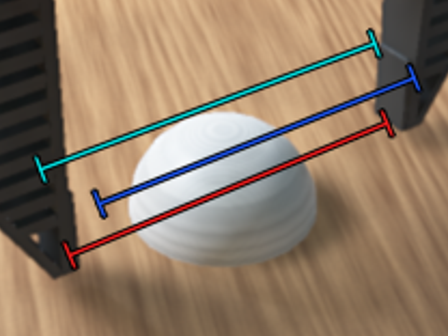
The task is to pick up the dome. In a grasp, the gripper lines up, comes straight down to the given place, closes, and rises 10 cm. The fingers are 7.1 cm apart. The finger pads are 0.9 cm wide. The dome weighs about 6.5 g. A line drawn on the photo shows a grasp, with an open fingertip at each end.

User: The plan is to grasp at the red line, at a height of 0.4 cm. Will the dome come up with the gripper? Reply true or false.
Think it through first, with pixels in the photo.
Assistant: Open fingertips: (69, 255) and (387, 123)
Way in: clear.
The fingers overlap it by 1.3 cm from their tips.
Width at the pads: 3.2 cm
Once gripped, the pads press on it about 15° from head-on.
Weight: about 6.5 g
Center of mass: (222, 178), 0.1 cm horizontally from the middle of where it's gripped
The pads can hold that.
Answer: true
